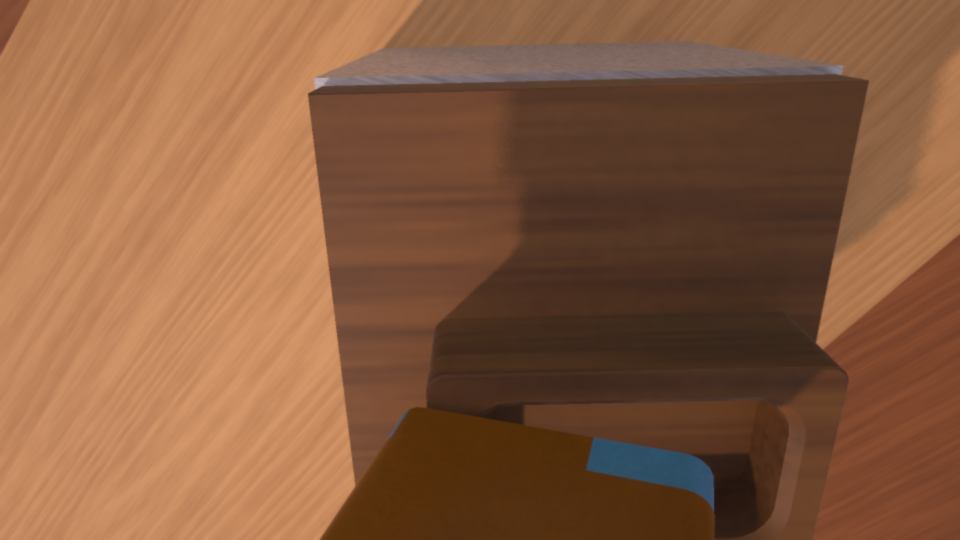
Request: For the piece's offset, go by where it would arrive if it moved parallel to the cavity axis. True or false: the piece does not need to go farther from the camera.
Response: False
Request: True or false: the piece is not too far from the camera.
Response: True
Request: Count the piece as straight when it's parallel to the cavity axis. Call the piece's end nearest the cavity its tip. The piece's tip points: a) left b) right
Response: b
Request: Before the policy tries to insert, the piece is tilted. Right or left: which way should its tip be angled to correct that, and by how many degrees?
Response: Left, 18 degrees
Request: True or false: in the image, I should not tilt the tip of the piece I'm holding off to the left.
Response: False
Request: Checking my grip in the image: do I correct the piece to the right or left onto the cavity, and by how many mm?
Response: Right, 14.3 mm
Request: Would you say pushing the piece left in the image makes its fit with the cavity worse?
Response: Yes
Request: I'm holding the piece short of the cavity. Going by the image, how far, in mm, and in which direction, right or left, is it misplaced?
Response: 14.3 mm, left
